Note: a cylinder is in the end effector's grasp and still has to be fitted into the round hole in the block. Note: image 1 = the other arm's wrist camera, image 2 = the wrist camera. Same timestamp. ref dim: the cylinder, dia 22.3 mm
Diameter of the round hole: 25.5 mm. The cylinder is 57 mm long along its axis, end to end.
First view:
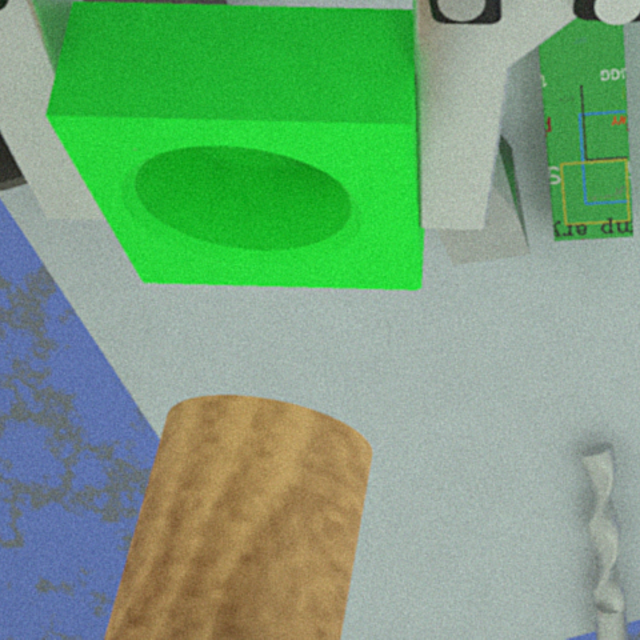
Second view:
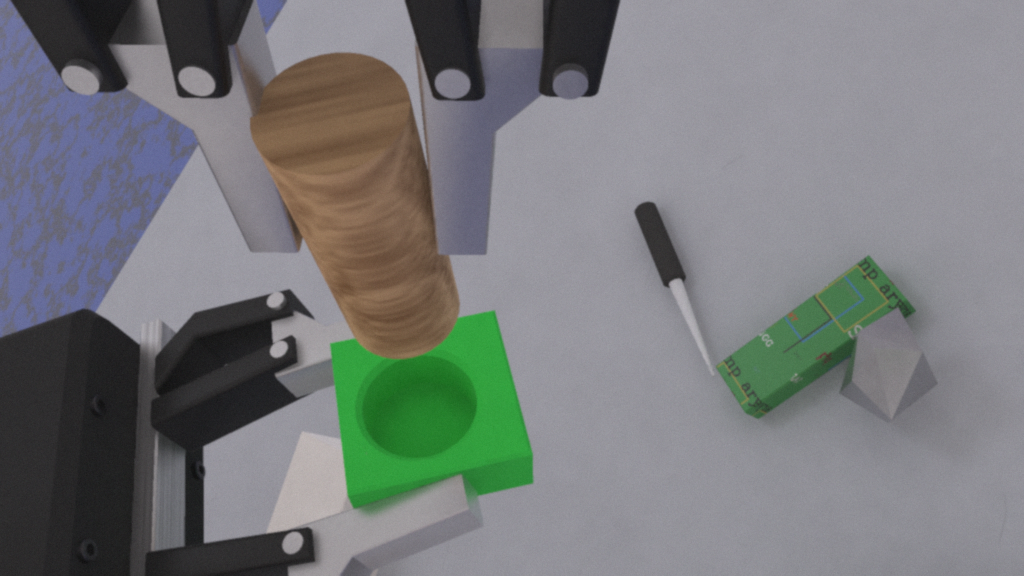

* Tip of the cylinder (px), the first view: (270, 438)
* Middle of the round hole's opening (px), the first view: (243, 210)
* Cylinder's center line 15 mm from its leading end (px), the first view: (238, 577)
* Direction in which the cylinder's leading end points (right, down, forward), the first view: [0.12, -0.85, 0.51]
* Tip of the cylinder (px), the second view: (403, 307)
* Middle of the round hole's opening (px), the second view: (419, 401)
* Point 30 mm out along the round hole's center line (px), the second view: (401, 326)
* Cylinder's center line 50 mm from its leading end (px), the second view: (341, 142)
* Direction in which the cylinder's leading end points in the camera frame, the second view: [0.07, 0.50, 0.86]
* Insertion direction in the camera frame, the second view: [0.02, 0.59, 0.81]
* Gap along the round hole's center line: 27 mm
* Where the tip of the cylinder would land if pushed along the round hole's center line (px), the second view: (419, 377)
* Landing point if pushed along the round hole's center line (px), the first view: (295, 216)
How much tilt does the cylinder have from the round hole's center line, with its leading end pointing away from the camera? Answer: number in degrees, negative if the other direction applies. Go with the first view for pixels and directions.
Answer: 3
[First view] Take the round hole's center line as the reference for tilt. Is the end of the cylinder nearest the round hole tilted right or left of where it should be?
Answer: right
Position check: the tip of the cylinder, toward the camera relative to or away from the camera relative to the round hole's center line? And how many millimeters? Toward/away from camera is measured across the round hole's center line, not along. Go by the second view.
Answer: Away, 6 mm
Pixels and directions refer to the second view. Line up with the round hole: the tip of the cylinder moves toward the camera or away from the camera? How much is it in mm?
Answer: Toward, 6 mm
